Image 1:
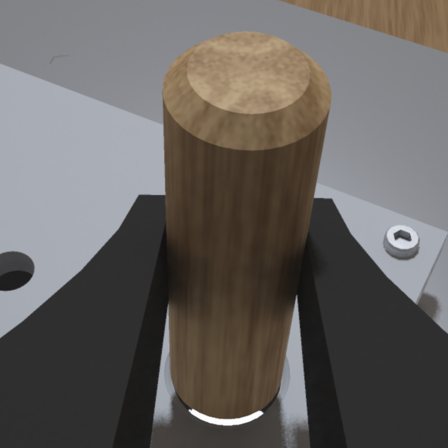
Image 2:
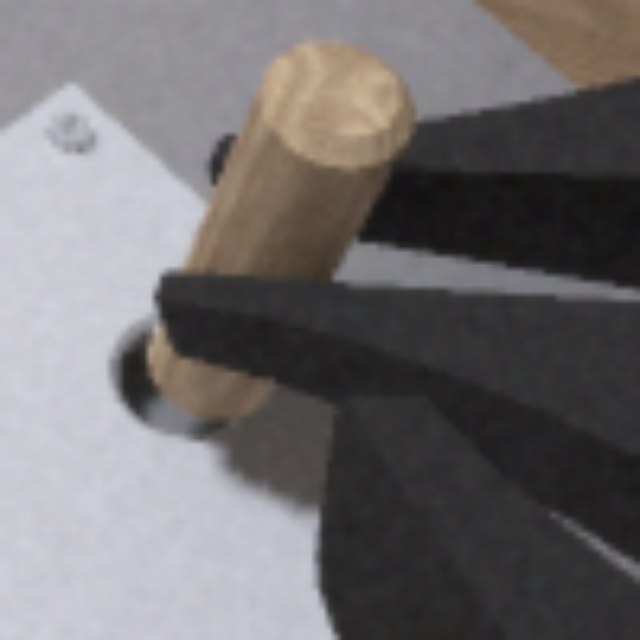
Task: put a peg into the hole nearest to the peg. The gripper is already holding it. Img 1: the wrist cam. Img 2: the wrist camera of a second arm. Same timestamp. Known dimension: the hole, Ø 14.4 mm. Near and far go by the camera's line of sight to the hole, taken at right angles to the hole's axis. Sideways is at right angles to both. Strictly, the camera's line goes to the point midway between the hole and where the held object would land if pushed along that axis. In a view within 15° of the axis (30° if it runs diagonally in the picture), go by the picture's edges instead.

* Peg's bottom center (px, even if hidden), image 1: [225, 375]
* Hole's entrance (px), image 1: [227, 371]
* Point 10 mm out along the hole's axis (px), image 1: [228, 328]
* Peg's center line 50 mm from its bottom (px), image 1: [247, 77]
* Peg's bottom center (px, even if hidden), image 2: [207, 372]
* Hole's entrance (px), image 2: [183, 375]
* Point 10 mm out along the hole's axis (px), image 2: [201, 329]
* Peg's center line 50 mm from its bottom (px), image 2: [341, 94]
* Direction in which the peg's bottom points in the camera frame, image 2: [-0.06, 0.46, 0.88]
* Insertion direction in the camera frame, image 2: [-0.02, 0.46, 0.89]
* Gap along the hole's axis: 3 mm
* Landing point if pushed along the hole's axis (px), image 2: [202, 383]
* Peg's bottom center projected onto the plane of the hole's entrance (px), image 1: [225, 386]

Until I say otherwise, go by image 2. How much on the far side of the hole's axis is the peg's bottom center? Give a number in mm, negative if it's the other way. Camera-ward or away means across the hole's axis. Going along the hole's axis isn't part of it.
0

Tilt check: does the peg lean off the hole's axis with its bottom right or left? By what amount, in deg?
Left, 2°

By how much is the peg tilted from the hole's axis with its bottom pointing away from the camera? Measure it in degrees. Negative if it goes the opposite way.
-1

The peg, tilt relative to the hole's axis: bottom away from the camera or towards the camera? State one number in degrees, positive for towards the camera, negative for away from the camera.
1

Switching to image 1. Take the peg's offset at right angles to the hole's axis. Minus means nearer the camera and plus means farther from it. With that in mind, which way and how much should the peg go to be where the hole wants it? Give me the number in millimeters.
+2 mm

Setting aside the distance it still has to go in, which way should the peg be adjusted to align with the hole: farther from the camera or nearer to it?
Farther
